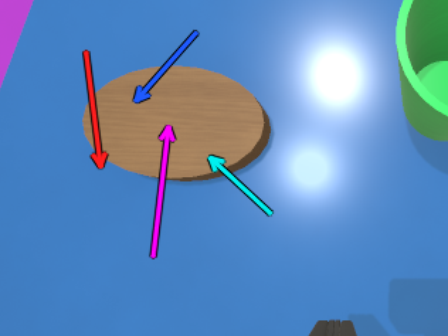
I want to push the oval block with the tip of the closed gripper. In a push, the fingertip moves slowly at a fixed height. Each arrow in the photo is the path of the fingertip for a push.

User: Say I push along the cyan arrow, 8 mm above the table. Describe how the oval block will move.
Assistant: It slides along with almost no turn.
